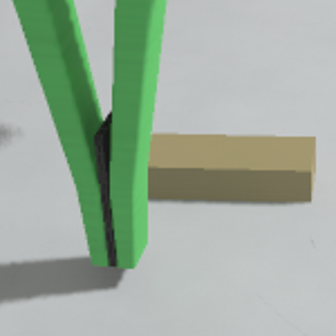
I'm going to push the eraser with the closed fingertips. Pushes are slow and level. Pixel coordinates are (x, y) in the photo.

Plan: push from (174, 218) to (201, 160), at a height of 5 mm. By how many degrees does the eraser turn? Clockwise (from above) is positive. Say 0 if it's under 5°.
39
